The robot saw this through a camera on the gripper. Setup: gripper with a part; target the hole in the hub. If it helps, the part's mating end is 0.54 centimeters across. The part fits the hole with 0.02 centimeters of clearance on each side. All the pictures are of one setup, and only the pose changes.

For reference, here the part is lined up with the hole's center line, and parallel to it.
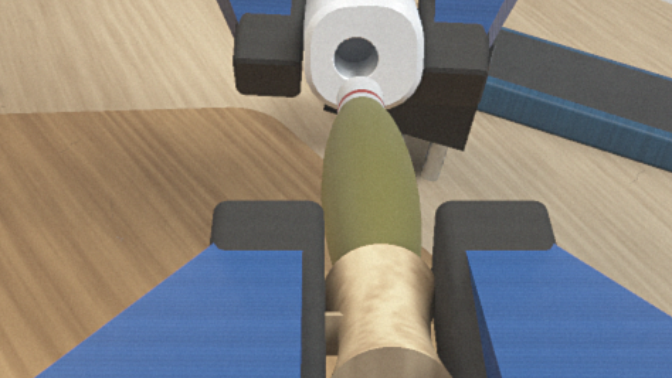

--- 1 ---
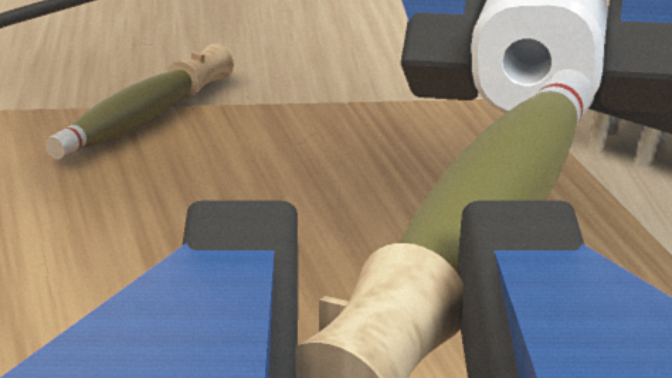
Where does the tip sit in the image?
[570, 91]
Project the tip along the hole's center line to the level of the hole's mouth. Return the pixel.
[575, 67]

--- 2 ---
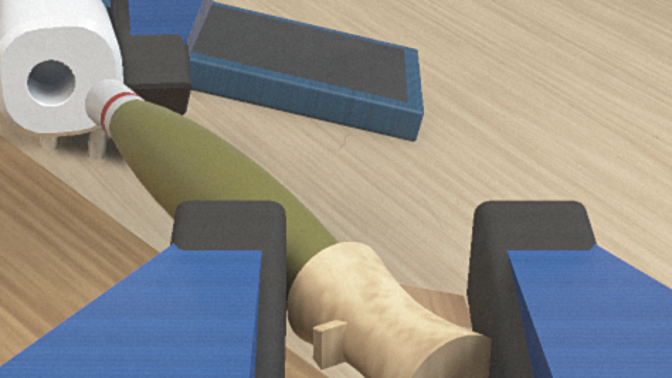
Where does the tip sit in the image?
[106, 101]
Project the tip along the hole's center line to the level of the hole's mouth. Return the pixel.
[97, 67]

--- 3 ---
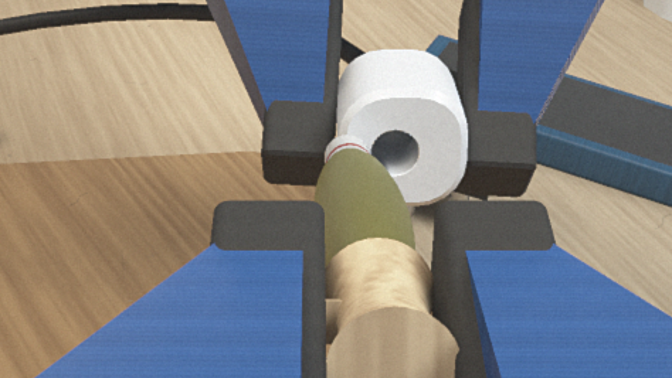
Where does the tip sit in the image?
[347, 156]
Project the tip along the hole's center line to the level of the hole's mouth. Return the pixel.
[347, 154]

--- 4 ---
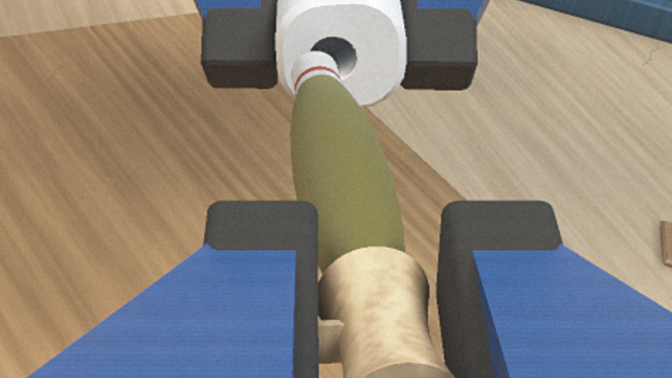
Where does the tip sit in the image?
[314, 72]
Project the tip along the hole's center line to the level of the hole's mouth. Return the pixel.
[314, 59]
